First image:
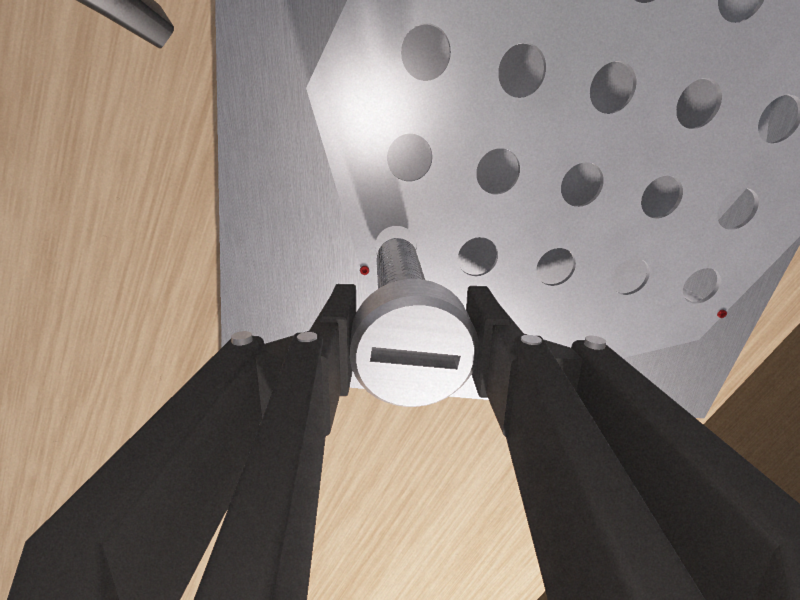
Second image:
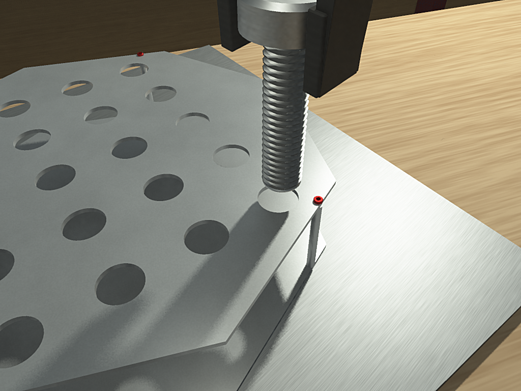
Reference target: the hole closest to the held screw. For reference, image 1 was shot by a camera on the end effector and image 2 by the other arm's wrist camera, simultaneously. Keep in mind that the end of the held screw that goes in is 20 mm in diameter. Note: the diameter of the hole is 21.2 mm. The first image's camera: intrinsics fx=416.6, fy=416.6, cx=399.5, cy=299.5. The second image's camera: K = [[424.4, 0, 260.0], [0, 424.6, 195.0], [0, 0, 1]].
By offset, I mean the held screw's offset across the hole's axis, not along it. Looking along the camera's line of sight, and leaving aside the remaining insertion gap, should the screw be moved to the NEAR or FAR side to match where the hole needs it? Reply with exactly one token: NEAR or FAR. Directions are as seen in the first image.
NEAR
